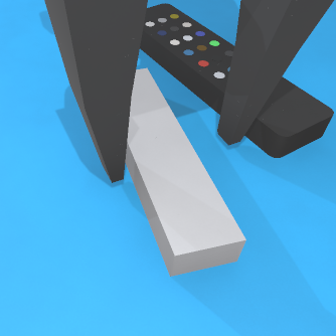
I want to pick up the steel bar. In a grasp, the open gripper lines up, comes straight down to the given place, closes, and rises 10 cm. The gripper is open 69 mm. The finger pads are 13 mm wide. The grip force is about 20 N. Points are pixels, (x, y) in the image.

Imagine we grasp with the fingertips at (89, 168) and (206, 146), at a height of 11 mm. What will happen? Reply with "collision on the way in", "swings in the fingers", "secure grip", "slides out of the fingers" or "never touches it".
secure grip
